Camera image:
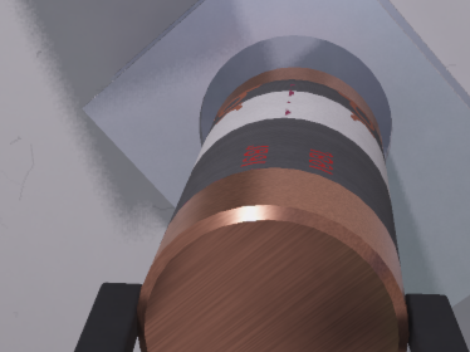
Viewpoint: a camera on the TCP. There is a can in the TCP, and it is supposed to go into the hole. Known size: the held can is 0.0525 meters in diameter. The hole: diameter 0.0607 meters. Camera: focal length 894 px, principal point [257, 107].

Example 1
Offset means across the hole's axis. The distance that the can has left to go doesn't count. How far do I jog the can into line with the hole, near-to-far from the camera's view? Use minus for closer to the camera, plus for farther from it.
-2.8 mm
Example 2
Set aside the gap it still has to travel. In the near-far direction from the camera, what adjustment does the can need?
Move it nearer the camera.
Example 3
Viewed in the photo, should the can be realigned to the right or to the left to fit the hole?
Left
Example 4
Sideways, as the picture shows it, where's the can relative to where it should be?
Too far right
